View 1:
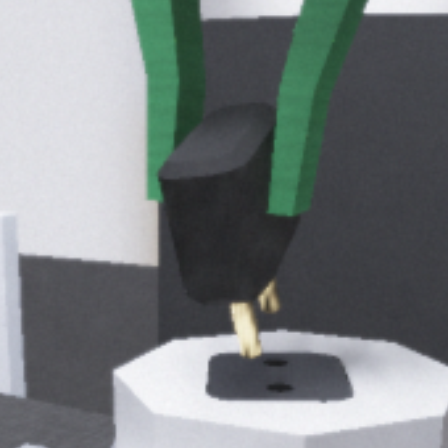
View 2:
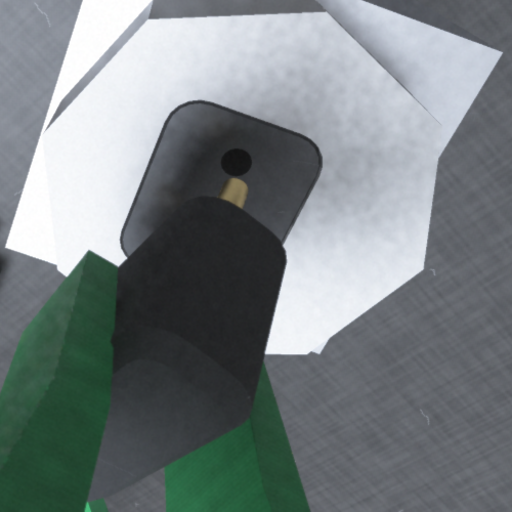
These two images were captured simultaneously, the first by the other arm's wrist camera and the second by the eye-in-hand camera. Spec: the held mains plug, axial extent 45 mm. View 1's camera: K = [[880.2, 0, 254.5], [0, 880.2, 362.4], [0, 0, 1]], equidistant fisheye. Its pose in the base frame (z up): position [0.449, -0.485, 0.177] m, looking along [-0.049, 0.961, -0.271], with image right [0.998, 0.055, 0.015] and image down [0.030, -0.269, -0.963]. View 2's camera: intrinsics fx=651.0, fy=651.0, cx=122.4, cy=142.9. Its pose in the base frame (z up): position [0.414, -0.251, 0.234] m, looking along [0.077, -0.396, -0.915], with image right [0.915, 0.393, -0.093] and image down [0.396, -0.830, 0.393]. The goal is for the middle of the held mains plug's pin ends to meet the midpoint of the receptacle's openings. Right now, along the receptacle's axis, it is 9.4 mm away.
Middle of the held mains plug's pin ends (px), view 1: [262, 330]
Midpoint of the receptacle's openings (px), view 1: [277, 374]
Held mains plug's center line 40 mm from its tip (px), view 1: [226, 153]
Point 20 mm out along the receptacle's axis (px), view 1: [279, 283]
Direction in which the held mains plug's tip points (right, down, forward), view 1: [0.18, 0.85, 0.50]
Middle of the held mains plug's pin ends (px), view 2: [203, 217]
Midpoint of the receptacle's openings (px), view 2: [216, 204]
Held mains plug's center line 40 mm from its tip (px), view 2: [123, 405]
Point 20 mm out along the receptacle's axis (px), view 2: [221, 263]
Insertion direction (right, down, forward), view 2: [0.09, -0.39, 0.91]
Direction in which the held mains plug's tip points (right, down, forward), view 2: [0.35, -0.52, 0.78]
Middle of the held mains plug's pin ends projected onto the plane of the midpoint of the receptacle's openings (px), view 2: [202, 193]
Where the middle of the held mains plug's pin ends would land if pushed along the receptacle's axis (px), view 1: [261, 372]

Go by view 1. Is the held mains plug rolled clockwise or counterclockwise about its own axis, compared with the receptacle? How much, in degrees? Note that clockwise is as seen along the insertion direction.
Clockwise, 16°

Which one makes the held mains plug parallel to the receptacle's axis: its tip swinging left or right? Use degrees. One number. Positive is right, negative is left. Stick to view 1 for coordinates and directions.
-11

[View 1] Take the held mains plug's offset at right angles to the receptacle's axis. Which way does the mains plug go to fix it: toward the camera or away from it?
Toward the camera, 1.2 mm.

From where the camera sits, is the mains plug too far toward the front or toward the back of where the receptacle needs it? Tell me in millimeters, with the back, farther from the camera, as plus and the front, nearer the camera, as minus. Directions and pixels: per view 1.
+1.2 mm

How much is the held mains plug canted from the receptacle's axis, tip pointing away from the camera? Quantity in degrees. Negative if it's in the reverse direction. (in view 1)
15

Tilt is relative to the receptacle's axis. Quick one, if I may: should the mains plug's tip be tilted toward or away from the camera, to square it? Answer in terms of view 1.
Toward

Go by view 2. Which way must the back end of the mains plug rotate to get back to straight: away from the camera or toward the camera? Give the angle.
Toward the camera, 8°

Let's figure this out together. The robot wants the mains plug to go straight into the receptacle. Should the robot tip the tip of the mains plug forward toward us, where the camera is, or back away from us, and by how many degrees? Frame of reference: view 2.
Back away from us, 8 degrees.

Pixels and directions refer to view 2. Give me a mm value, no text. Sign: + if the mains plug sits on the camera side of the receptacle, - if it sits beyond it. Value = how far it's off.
2.7

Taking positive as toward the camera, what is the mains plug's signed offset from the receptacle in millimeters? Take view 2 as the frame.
+2.7 mm
